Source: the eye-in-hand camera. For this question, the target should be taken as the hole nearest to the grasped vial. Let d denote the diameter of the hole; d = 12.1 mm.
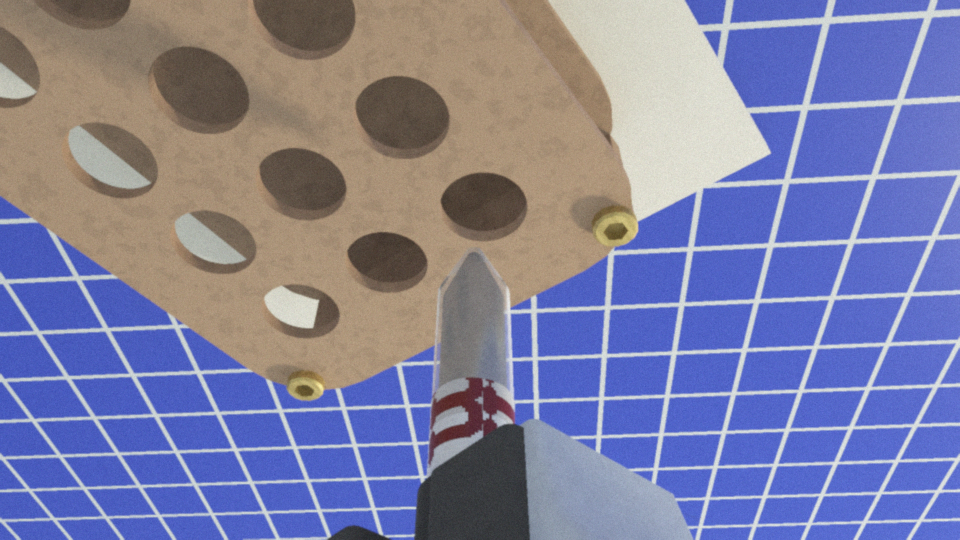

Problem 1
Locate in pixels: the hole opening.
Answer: (483, 208)
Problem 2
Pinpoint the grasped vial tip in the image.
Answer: (474, 253)
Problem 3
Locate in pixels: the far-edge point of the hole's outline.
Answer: (483, 241)
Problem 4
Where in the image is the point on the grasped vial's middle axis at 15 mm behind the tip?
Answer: (473, 341)
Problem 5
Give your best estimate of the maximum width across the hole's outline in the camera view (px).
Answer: 88
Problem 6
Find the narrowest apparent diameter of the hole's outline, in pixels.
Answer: 69
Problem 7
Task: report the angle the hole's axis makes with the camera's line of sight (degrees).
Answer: 38
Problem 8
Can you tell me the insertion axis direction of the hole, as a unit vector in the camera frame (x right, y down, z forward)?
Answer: [0.01, -0.68, 0.74]
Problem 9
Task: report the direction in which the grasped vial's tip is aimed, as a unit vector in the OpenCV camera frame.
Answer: [0.01, -0.67, 0.74]
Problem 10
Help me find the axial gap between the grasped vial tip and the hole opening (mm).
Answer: 10.5
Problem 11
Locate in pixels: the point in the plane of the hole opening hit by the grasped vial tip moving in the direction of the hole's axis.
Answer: (474, 202)
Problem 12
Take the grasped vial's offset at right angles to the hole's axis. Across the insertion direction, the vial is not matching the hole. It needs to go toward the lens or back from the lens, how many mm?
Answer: Back from the lens, 1.1 mm.
